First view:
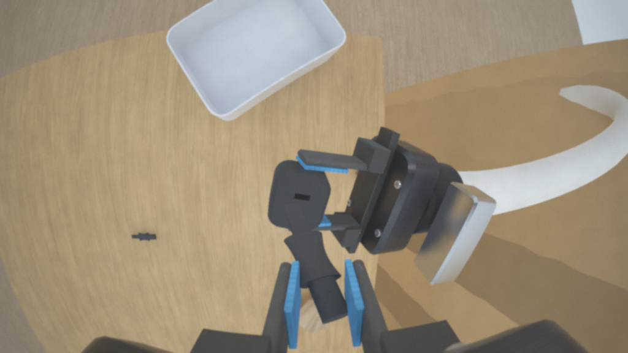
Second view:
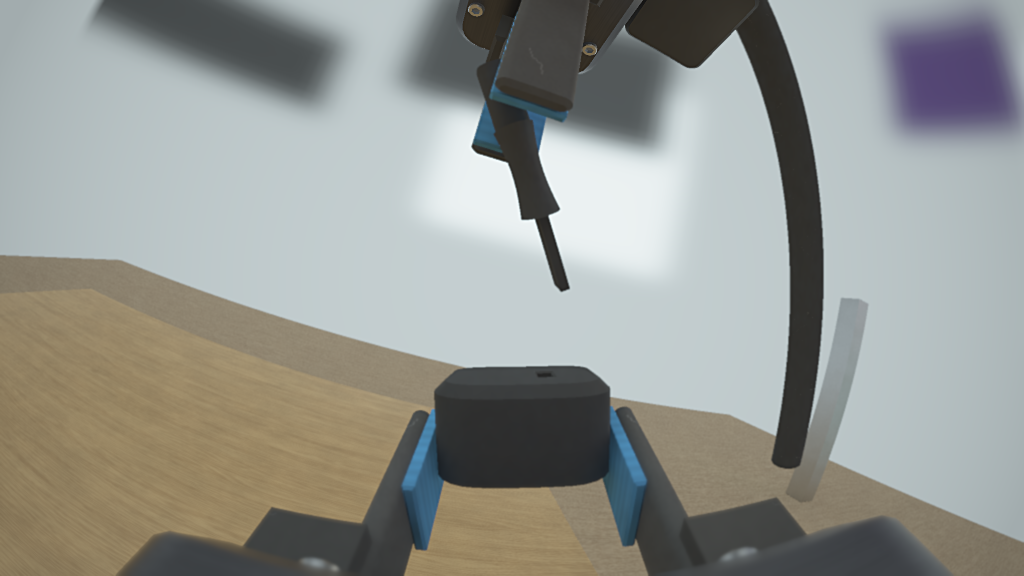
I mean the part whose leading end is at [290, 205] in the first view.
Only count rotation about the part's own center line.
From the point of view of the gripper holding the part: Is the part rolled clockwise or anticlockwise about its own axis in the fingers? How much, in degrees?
clockwise, 17 degrees
